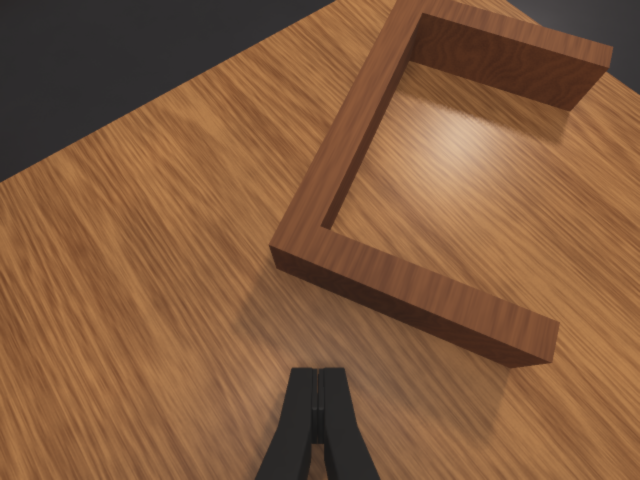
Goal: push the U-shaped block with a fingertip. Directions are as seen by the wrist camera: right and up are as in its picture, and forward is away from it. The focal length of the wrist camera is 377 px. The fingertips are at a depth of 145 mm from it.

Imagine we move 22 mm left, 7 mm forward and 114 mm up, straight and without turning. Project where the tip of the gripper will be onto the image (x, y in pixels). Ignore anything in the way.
(264, 96)

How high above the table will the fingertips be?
41 mm

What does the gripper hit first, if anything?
The U-shaped block

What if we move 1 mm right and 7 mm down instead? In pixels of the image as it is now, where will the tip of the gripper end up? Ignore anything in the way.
(320, 401)
